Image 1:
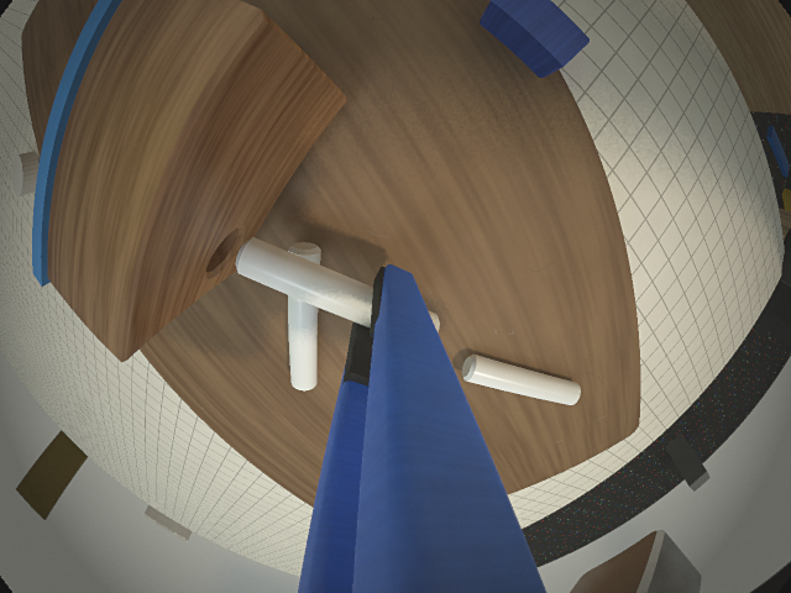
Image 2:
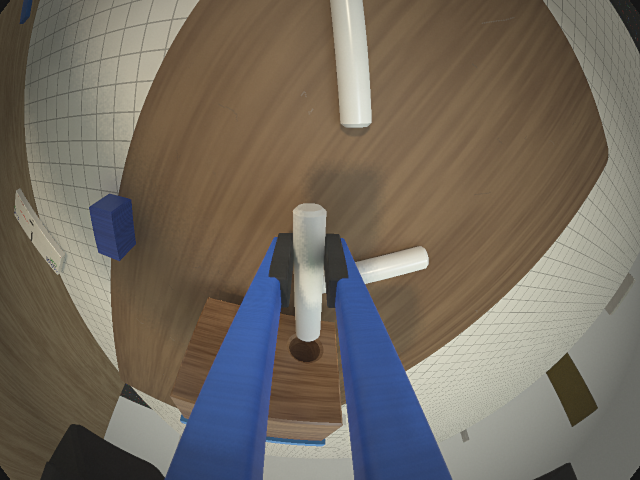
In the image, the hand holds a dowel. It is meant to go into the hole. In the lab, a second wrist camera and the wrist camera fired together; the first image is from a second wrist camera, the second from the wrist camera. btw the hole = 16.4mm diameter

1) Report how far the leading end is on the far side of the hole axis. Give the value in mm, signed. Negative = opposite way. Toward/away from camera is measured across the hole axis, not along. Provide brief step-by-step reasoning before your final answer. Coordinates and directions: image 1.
Image 1: leading end at (242, 253), hole at (225, 252)
Image 2: leading end at (307, 334), hole at (305, 347)
Let g be the gap along the axis, d the offset away from image 1's camera, and s the offset downward in image 1
s ≈ -3.0 mm
In image 1 it looks 4.7 mm out along the axis: 0.96 g + 0.3 d = 4.7
In image 2 it looks 7.0 mm out along the axis: 0.58 g + 0.79 d - 0.21 s = 7.0
Solving: g = 3.1 mm, d = 5.8 mm
So: 5.8
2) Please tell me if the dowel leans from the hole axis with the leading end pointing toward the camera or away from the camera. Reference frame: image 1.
Away
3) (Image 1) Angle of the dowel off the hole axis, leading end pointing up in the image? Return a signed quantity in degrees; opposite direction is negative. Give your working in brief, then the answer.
Leading end at (242, 253)
30 mm back along its center line: (326, 289)
If it were straight, that would be at (315, 308)
The difference has a component of 21.5 px up in the image
At about 3.11 px/mm, that's 21.5 / 3.11 = 6.9 mm
Its rear end leans asin(6.9 / 30) = 13° that way, so its leading end points down in the image
So: -13
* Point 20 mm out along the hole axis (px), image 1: (276, 291)
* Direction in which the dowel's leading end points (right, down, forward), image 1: [-0.90, -0.38, -0.22]
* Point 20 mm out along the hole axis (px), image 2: (314, 324)
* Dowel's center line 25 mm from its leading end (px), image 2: (308, 298)
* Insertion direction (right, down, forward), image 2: [-0.26, 0.83, 0.50]
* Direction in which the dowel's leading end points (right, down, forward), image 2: [-0.04, 0.89, 0.45]
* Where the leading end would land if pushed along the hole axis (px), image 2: (306, 337)
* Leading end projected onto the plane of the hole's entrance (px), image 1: (235, 248)
